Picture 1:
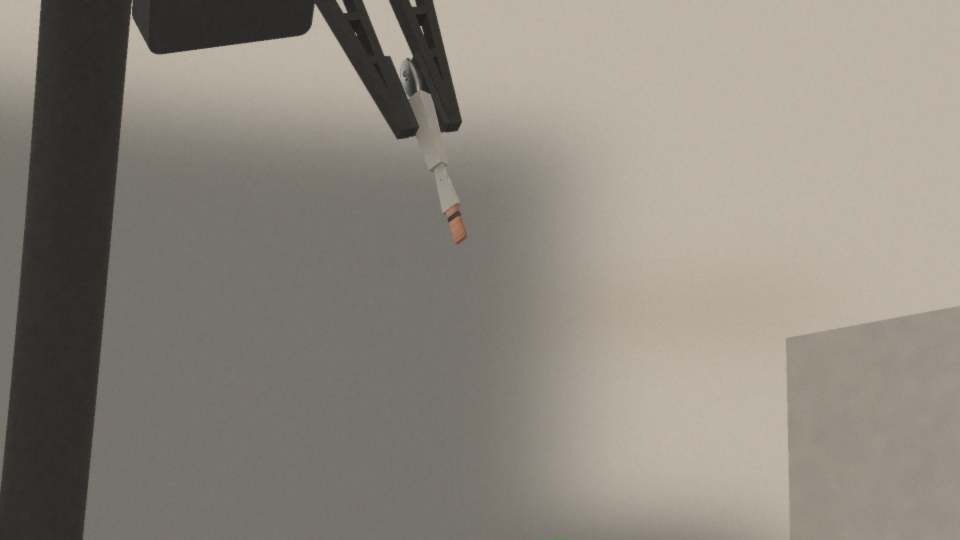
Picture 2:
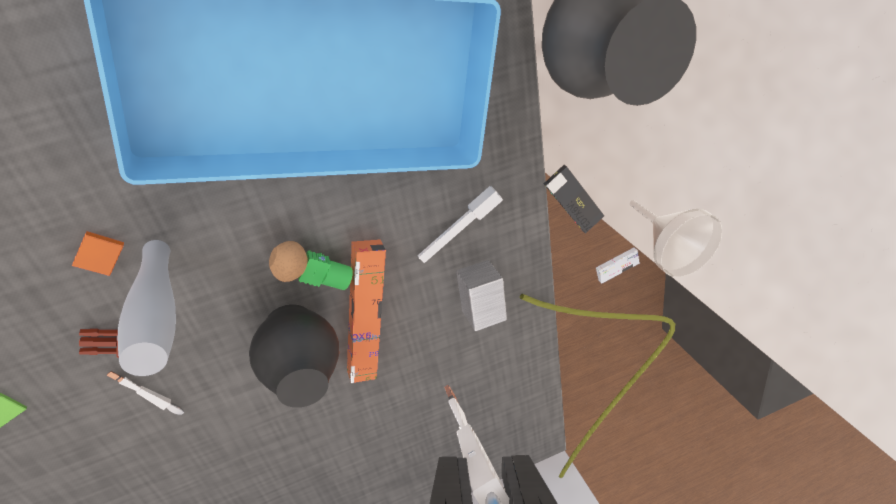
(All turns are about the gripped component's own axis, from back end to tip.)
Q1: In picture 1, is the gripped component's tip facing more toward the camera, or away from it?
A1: toward
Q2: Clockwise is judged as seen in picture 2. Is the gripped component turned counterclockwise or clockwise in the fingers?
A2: counterclockwise
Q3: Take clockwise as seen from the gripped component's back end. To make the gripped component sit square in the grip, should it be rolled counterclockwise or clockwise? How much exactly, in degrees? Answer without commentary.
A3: clockwise, 30 degrees
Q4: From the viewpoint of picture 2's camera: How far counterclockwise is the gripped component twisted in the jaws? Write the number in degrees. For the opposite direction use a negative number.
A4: 30
